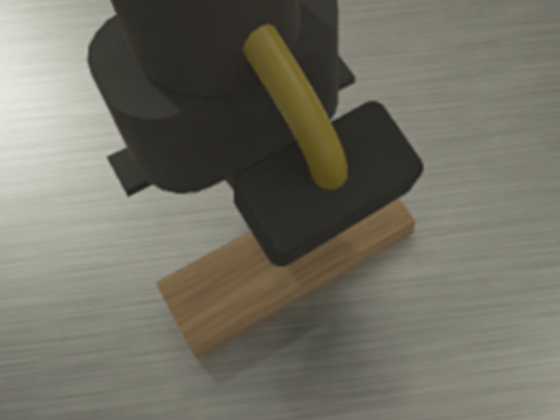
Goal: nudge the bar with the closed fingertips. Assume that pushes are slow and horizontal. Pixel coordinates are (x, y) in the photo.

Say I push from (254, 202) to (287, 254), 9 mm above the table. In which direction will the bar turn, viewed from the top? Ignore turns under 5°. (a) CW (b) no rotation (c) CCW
b
